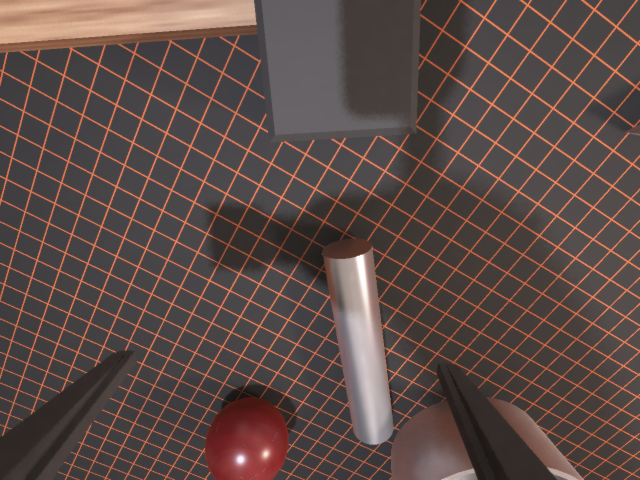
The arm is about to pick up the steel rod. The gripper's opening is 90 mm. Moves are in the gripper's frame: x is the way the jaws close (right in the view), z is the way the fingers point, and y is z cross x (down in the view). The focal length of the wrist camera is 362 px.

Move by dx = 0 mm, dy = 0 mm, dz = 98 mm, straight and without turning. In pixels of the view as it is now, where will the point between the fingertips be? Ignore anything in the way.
(305, 241)

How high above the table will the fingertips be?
11 mm

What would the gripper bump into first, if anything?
Nothing

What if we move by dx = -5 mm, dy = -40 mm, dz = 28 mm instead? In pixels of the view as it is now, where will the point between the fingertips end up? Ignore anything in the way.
(279, 204)

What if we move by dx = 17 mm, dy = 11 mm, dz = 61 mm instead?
(336, 294)

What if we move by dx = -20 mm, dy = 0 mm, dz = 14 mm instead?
(231, 331)

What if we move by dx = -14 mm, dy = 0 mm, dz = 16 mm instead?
(251, 327)
